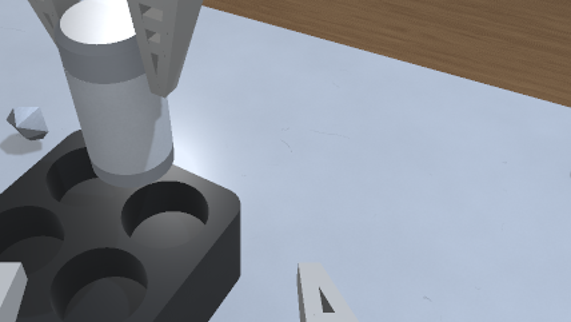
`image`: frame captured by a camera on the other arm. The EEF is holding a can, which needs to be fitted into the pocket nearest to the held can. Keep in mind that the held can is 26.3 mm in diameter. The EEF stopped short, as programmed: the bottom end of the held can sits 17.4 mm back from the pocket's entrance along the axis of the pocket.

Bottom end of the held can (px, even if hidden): (134, 161)
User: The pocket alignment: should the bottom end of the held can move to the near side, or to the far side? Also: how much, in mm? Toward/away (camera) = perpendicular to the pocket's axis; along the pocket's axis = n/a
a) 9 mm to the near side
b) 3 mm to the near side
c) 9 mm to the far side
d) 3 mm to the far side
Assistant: a
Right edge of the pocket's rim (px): (208, 205)
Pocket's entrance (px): (165, 212)
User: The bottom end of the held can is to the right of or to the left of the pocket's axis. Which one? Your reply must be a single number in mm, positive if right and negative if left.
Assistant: -7
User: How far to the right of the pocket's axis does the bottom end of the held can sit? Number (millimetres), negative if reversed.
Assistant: -7
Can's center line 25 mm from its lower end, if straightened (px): (121, 100)
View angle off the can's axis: 46°
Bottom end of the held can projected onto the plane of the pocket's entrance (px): (141, 197)
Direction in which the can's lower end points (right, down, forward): [0.01, 0.63, 0.77]
